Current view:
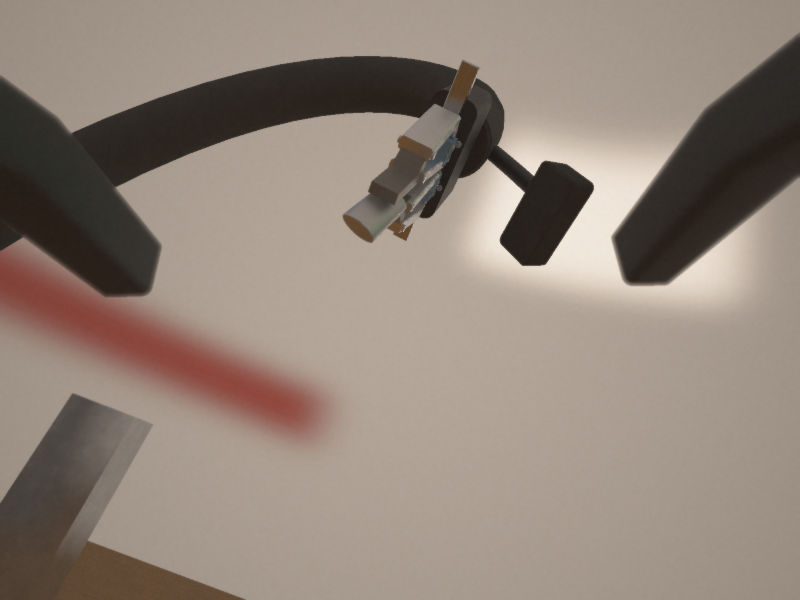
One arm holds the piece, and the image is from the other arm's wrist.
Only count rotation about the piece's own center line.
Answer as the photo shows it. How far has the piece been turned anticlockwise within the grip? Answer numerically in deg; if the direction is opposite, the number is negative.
-18
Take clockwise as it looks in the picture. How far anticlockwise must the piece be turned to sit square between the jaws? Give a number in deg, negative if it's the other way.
18
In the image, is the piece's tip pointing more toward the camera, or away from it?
toward
